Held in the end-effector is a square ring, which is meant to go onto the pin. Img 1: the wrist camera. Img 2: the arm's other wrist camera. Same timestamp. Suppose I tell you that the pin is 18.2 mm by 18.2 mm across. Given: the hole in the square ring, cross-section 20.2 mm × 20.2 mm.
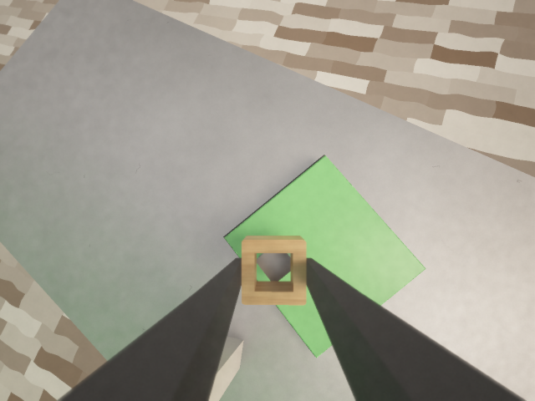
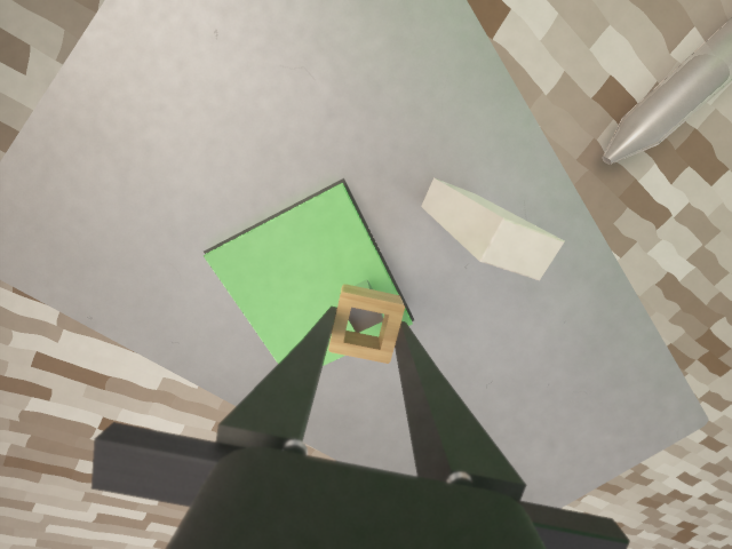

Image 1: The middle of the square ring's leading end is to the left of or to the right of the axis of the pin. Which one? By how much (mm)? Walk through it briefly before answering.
Leading end at (273, 264), pin at (275, 263)
Gap along the axis ≈ 2.5 mm
Pushed straight on, it lands at (273, 263)
Its miss has a component of 2.0 px to the left
Scale that way ≈ 1.65 px/mm
Offset = 2.0 / 1.65 = 1.2 mm
Final answer: 1.2 mm left
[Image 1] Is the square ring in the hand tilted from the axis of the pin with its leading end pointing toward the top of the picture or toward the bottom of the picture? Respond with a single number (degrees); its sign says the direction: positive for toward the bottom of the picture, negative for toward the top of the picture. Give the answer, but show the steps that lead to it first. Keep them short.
Leading end at (273, 264)
10 mm back along its center line: (273, 268)
If it were straight, that would be at (272, 267)
The difference has a component of 1.6 px toward the bottom of the picture
At about 1.85 px/mm, that's 1.6 / 1.85 = 0.9 mm
Its rear end leans asin(0.9 / 10) = 5° that way, so its leading end points toward the top of the picture
Final answer: -5
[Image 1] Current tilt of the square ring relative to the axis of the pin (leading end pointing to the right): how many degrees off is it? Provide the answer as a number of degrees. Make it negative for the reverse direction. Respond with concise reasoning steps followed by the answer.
Leading end at (273, 264)
10 mm back along its center line: (273, 268)
If it were straight, that would be at (272, 267)
The difference has a component of 1.1 px to the right
At about 1.8 px/mm, that's 1.1 / 1.8 = 0.6 mm
Its rear end leans asin(0.6 / 10) = 3° that way, so its leading end points to the left
Final answer: -3
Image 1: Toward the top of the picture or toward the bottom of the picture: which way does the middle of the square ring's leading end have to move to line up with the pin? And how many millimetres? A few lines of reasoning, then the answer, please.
Leading end at (273, 264), pin at (275, 263)
Gap along the axis ≈ 2.5 mm
Pushed straight on, it lands at (273, 263)
Its miss has a component of 0.1 px toward the bottom of the picture
Scale that way ≈ 1.68 px/mm
Offset = 0.1 / 1.68 = 0.1 mm
Final answer: 0.1 mm up
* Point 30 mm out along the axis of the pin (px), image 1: (273, 273)
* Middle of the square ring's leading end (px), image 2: (365, 317)
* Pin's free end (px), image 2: (363, 315)
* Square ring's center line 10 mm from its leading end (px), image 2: (365, 323)
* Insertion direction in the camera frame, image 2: [-0.06, -0.32, 0.95]
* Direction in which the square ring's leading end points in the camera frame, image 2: [-0.02, -0.22, 0.97]
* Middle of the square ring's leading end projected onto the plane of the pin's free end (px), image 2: (365, 315)
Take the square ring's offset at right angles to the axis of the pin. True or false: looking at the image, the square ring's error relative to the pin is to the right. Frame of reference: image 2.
True
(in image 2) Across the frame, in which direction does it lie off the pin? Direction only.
right
